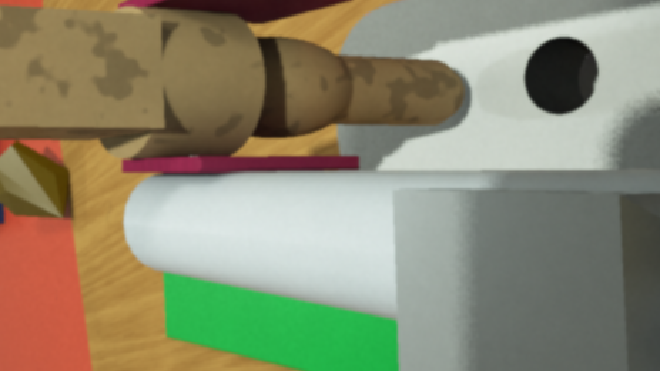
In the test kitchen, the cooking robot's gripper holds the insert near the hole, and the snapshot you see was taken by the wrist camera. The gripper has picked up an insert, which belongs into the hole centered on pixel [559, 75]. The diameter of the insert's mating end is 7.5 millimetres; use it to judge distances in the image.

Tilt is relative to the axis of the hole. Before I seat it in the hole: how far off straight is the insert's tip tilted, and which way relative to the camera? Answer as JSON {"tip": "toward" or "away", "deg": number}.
{"tip": "away", "deg": 2.1}

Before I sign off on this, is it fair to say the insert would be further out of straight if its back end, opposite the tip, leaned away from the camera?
No

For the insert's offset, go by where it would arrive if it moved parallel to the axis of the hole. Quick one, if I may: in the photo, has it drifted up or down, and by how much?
Down, 2 mm

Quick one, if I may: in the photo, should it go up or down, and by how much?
Up, 2 mm

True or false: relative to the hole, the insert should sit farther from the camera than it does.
False
